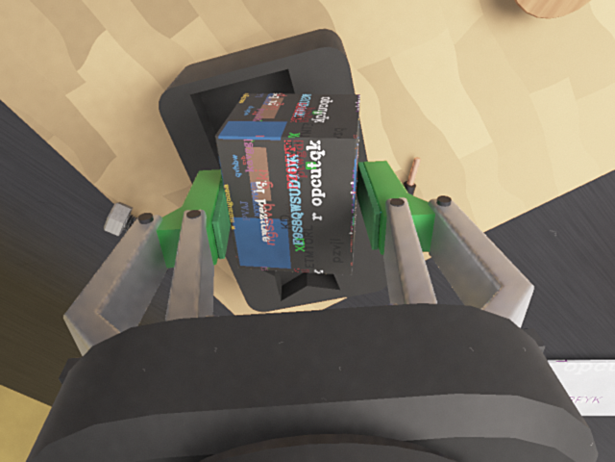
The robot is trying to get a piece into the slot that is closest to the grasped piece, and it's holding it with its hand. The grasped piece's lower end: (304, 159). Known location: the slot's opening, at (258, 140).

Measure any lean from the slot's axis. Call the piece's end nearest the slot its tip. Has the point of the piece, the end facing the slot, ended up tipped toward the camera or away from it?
Toward the camera
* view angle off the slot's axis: 24°
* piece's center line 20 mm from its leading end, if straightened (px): (304, 181)
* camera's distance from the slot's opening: 22.0 cm
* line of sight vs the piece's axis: 29°
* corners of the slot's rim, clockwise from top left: (189, 94), (288, 68), (318, 181), (233, 200)

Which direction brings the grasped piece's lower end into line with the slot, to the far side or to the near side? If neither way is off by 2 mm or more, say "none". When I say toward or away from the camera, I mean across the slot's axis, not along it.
far side

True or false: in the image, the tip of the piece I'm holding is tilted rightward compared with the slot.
True

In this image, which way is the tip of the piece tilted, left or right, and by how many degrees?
Right, 7 degrees

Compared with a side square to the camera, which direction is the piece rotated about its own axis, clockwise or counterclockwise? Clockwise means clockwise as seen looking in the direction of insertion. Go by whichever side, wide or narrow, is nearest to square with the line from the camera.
counterclockwise
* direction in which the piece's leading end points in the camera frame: [0.13, -0.60, 0.79]
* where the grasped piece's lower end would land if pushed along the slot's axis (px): (304, 133)

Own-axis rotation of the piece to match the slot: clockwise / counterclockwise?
counterclockwise
